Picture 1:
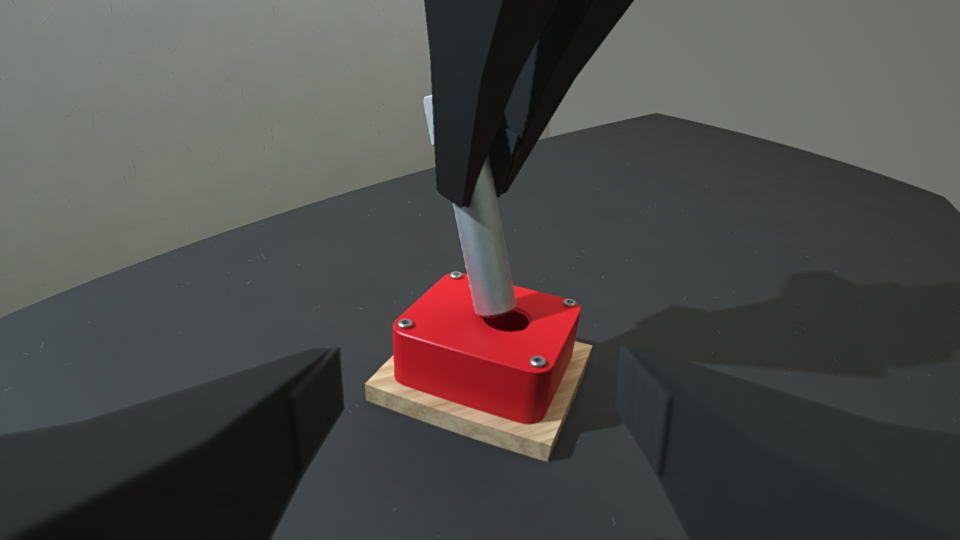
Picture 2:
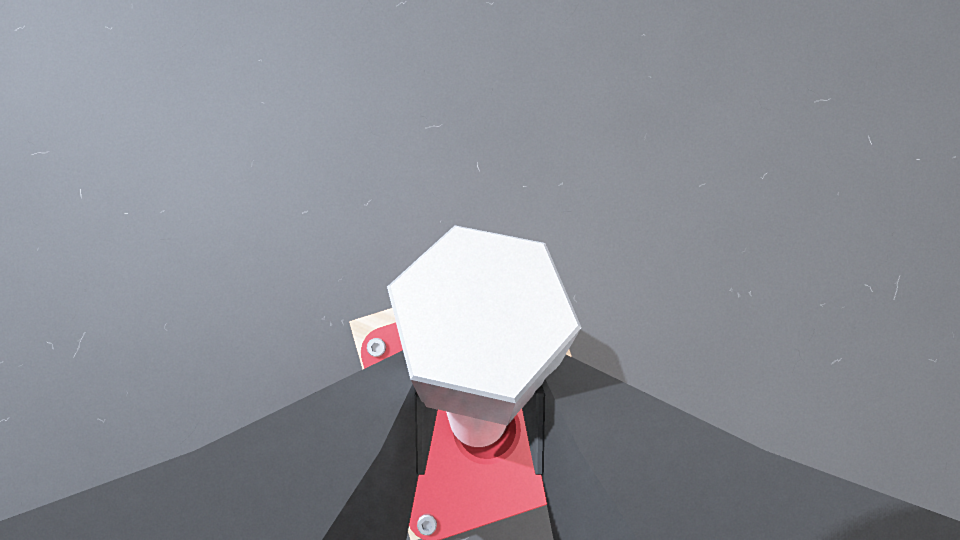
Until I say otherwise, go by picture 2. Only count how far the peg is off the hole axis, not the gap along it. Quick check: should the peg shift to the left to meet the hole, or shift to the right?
It should shift to the right.
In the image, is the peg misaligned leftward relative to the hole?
Yes
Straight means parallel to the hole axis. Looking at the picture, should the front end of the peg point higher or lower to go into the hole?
higher
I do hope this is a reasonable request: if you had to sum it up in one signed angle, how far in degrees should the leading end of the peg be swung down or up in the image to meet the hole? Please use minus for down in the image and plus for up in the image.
+20°
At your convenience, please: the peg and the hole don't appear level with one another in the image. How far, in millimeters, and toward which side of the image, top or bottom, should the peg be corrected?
Toward the bottom, 3.9 mm
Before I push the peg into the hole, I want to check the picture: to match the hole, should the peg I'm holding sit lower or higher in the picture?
lower
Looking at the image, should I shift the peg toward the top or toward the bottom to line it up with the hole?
Shift it toward the bottom of the image.
